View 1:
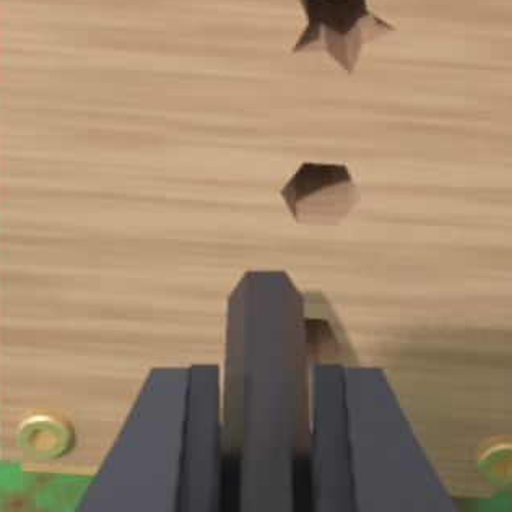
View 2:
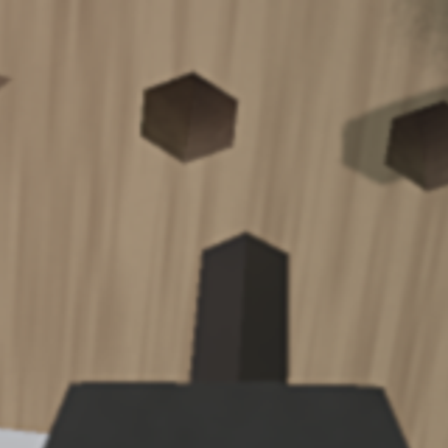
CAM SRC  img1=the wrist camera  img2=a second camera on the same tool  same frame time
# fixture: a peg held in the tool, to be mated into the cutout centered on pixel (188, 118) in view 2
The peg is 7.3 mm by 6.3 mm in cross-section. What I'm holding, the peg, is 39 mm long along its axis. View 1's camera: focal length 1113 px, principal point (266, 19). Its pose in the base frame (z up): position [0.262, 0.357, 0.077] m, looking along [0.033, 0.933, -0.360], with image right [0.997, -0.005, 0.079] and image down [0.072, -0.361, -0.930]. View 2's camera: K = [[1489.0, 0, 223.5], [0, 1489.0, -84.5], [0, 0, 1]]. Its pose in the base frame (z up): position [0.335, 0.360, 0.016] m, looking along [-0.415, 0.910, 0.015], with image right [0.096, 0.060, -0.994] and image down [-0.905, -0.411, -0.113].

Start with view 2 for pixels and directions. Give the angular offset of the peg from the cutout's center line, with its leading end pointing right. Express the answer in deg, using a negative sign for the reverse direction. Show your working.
Leading end at (245, 271)
10 mm back along its center line: (240, 367)
If it were straight, that would be at (238, 366)
The difference has a component of 2.2 px right
At about 15.24 px/mm, that's 2.2 / 15.24 = 0.1 mm
Its back end leans asin(0.1 / 10) = 1° that way, so its leading end points left
So: -1
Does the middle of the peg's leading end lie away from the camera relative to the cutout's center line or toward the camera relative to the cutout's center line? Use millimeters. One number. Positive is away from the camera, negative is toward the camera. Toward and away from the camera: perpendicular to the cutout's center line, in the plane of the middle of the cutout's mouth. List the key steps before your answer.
View 2: leading end at (245, 271), cutout at (188, 118)
View 1: leading end at (265, 297), cutout at (320, 194)
Let g be the gap along the axis, d the offset away from view 2's camera, and s the offset to the right in view 2
s ≈ 5.4 mm
In view 2 it looks 10.1 mm out along the axis: 0.54 g + 0.84 d - 0.04 s = 10.1
In view 1 it looks -6.3 mm across the axis (right is positive): -0.98 d - 0.18 s = -6.3
Solving: g = 10.6 mm, d = 5.4 mm
So: 5.4
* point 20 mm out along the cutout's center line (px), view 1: (332, 311)
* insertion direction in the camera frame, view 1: [0.00, -0.36, 0.93]
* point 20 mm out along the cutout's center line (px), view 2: (163, 283)
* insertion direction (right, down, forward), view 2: [0.06, -0.41, 0.91]
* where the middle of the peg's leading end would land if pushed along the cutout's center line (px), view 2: (251, 184)
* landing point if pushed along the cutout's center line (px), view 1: (265, 236)
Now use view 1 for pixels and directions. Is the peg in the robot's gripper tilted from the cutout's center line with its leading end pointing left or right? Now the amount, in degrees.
0 deg
